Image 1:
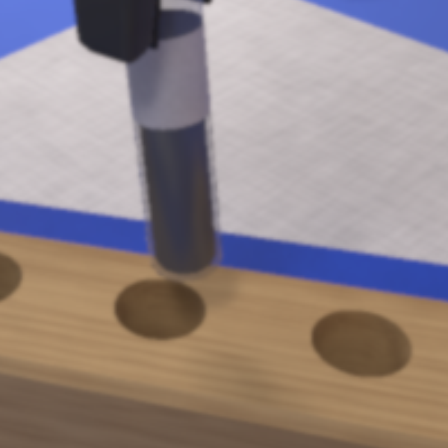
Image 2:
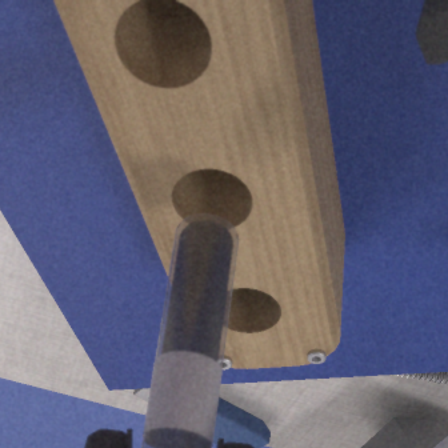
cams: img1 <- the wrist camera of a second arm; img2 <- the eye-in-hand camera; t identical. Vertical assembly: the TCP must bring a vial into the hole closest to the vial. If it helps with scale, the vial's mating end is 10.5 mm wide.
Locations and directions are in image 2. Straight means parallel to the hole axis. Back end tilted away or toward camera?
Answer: away
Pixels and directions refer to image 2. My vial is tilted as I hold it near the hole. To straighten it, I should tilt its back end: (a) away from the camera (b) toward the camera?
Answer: b
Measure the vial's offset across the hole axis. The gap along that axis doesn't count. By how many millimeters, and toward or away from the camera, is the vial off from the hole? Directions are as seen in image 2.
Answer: 4.2 mm toward the camera.
